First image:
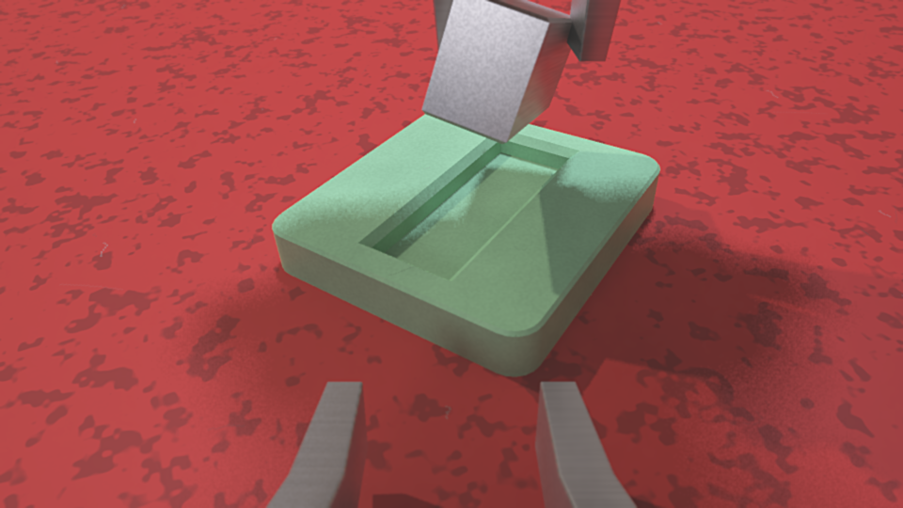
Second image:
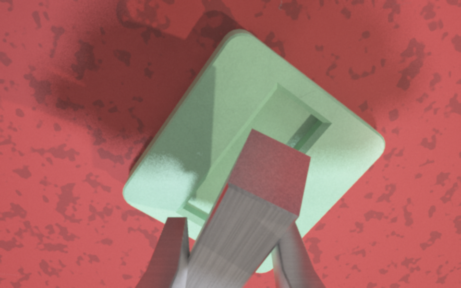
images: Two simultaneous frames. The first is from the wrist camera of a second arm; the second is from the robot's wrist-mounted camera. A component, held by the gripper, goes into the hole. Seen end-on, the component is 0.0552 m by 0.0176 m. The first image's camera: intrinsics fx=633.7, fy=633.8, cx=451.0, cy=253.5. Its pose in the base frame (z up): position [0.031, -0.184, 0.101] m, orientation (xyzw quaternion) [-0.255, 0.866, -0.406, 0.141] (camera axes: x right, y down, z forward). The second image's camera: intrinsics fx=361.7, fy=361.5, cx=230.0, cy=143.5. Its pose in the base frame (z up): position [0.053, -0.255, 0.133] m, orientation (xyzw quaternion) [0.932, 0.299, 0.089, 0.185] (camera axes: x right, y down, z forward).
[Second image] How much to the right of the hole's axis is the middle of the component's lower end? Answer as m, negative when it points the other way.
-0.004
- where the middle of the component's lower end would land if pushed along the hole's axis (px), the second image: (240, 169)
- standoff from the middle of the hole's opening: 0.022 m
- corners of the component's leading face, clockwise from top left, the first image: (425, 114), (489, 87), (545, 108), (502, 144)
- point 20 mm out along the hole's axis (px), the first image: (477, 120)
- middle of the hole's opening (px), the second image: (250, 169)
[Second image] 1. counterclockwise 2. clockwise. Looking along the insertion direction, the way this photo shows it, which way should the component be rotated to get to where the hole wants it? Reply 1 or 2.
2
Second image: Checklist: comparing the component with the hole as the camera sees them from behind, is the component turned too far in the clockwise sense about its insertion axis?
No
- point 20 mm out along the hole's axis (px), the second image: (257, 198)
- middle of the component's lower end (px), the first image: (494, 111)
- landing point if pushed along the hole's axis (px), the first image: (494, 191)
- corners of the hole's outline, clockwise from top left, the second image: (277, 90), (324, 124), (227, 236), (182, 211)
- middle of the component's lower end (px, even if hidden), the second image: (245, 202)
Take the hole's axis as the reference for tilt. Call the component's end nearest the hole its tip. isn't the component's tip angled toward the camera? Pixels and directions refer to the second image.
yes
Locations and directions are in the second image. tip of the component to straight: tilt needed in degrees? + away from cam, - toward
+9°
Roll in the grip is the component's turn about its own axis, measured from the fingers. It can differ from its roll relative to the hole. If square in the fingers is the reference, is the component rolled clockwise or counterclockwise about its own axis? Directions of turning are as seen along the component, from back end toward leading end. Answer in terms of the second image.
clockwise
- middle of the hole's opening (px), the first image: (478, 192)
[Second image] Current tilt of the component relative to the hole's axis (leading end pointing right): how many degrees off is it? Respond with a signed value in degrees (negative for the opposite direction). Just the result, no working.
22
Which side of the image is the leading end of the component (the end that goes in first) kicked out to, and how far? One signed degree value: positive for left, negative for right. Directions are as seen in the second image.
-22°
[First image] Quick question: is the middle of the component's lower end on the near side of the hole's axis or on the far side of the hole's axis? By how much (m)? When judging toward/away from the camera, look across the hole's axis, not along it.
0.000 m
